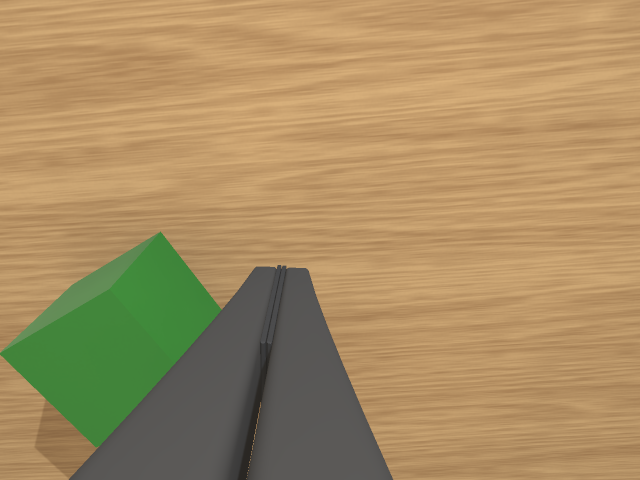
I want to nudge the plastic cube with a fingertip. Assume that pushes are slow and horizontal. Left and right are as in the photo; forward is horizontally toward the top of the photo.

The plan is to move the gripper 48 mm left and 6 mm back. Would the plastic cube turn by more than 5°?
Yes
